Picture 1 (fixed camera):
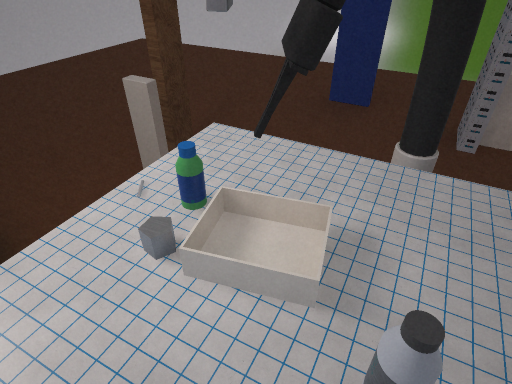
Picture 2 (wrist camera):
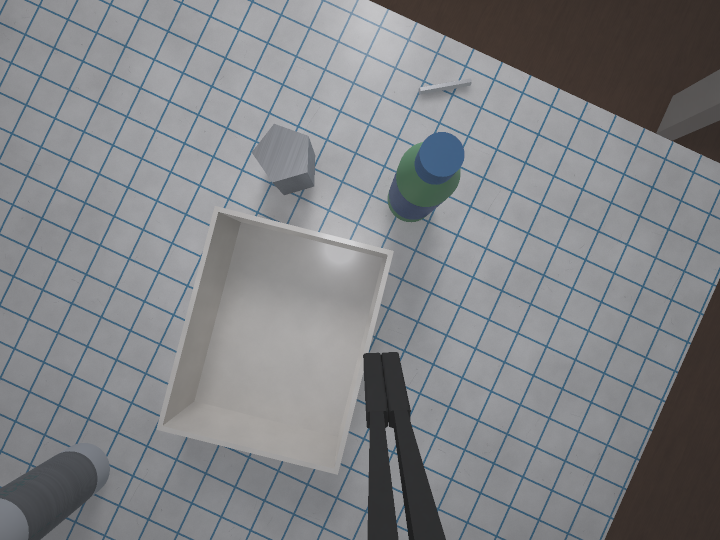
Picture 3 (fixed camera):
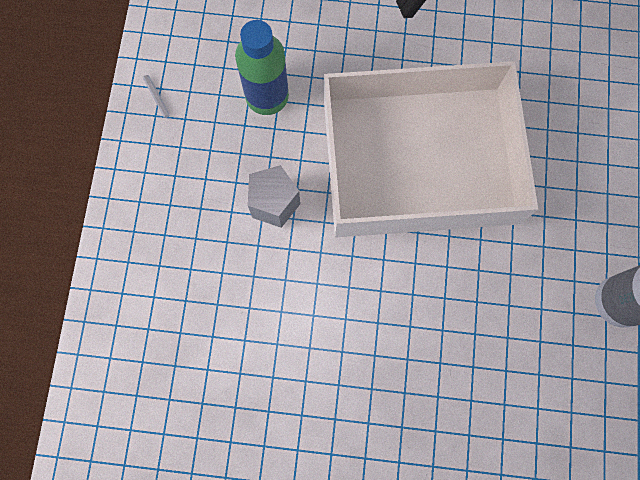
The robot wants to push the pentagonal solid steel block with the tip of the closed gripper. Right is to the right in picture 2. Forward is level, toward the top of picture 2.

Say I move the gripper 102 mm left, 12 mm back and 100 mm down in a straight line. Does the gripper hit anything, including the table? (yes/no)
no
